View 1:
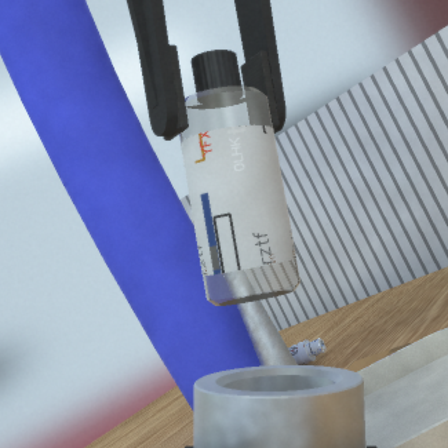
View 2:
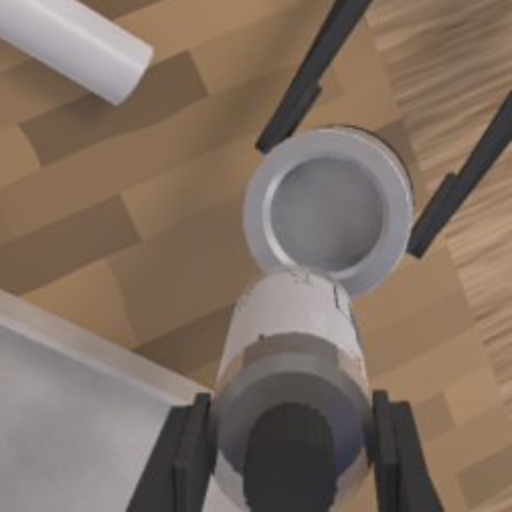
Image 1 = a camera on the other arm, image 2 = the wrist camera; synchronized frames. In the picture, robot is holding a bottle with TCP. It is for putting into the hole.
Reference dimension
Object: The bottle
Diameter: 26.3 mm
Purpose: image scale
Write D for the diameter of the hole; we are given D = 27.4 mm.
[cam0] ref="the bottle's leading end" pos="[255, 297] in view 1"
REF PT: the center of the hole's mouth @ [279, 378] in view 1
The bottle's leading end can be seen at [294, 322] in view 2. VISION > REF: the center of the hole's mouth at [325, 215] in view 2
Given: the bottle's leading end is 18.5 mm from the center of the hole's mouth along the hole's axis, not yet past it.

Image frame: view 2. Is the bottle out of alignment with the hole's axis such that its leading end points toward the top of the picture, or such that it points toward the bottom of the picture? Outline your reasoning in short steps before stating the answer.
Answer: Leading end at [294, 322]
50 mm back along its center line: [291, 423]
If it were straight, that would be at [243, 406]
The difference has a component of 16.8 px toward the bottom of the picture
At about 6.42 px/mm, that's 16.8 / 6.42 = 2.6 mm
Its tail end leans asin(2.6 / 50) = 3° that way, so its leading end points toward the top of the picture
Final answer: Up
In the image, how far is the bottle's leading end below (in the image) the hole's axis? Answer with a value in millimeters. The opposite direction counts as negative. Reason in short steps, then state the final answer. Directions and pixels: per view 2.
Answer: Leading end at [294, 322], hole at [325, 215]
Gap along the axis ≈ 18.5 mm
Pushed straight in, it lands at [306, 300]
Its miss has a component of 85.7 px toward the bottom of the picture
Scale that way ≈ 4.27 px/mm
Offset = 85.7 / 4.27 = 20.1 mm
Final answer: +20.1
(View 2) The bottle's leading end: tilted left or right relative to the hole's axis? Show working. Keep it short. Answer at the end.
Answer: Leading end at [294, 322]
50 mm back along its center line: [291, 423]
If it were straight, that would be at [243, 406]
The difference has a component of 47.1 px right
At about 6.17 px/mm, that's 47.1 / 6.17 = 7.6 mm
Its tail end leans asin(7.6 / 50) = 9° that way, so its leading end points left
Final answer: Left
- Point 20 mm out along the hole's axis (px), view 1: [277, 294]
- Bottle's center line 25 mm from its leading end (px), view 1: [239, 209]
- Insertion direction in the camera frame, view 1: [0.02, 0.99, -0.12]
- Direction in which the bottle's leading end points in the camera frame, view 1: [0.18, 0.98, -0.08]
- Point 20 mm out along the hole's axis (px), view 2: [314, 229]
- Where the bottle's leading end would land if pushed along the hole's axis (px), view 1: [256, 366]
